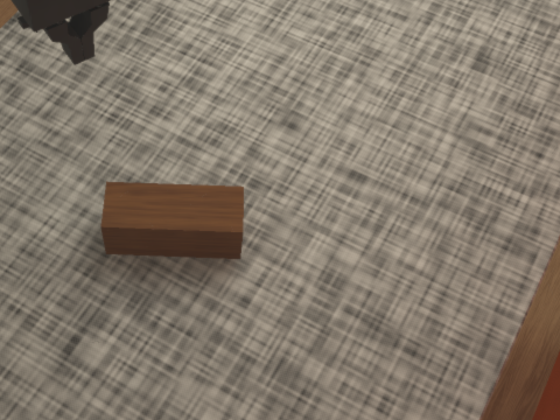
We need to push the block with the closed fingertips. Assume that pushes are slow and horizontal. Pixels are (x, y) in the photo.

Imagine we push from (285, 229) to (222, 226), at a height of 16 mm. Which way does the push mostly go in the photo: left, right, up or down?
left

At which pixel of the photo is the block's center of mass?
(174, 220)

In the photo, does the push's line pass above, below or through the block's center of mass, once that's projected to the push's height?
Through it

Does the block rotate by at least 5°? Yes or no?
No
